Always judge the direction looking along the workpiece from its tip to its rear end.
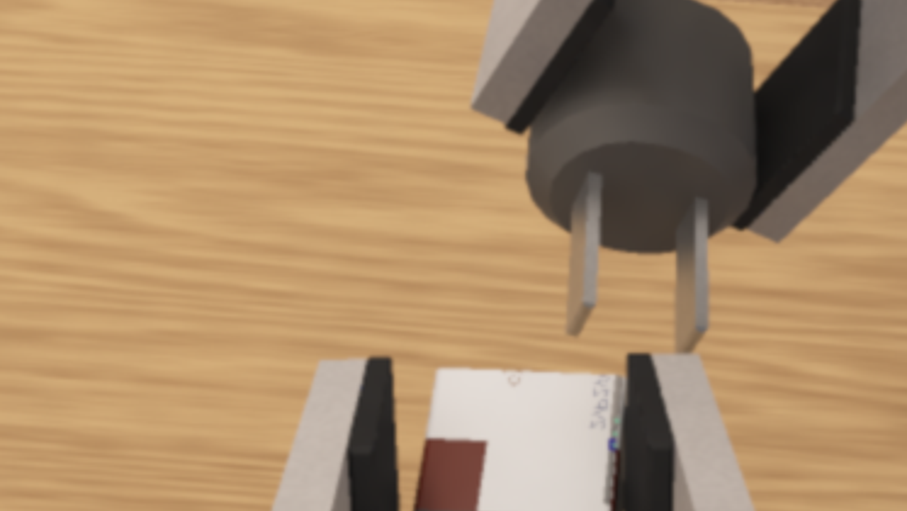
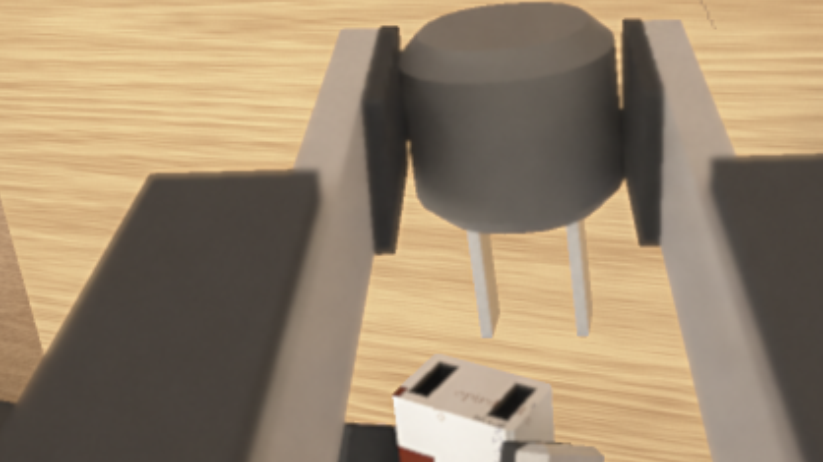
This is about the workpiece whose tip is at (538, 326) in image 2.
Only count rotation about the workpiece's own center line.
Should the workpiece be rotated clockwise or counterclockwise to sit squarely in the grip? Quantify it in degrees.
9° clockwise
